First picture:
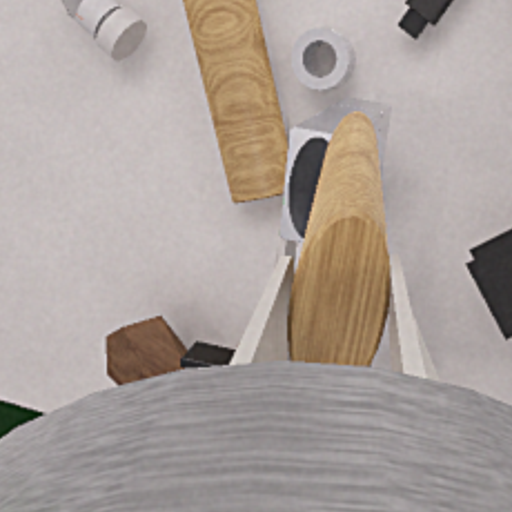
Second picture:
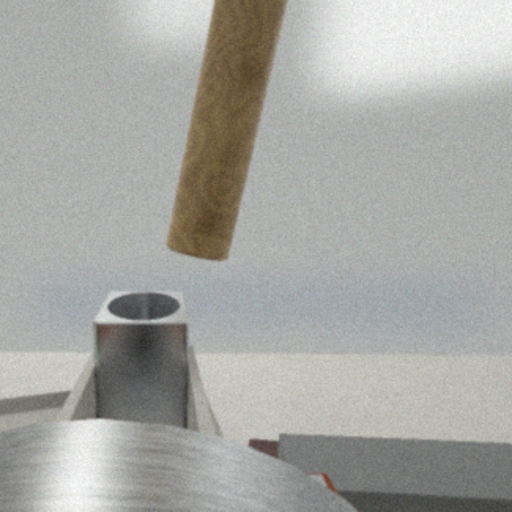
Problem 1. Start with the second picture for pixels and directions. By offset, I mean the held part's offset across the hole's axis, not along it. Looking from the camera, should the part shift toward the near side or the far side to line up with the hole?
Near side
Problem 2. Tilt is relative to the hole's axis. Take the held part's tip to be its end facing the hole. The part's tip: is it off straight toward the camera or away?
Toward, by 2°.
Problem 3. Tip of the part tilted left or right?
Left
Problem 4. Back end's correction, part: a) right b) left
b
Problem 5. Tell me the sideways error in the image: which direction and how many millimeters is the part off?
Right, 16 mm
